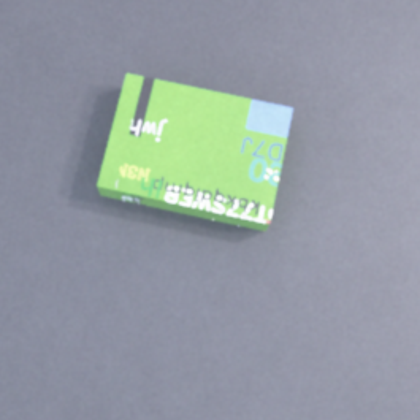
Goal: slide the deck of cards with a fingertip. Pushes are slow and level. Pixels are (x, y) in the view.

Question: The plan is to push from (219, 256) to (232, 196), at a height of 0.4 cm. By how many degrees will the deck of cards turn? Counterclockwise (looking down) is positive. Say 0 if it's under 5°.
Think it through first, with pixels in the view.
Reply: In the view, it goes mostly up.
The center of mass is at (195, 152).
The push's line passes right of the center of mass.
Pushing up, right of the center of mass, turns it counterclockwise.
Answer: 22
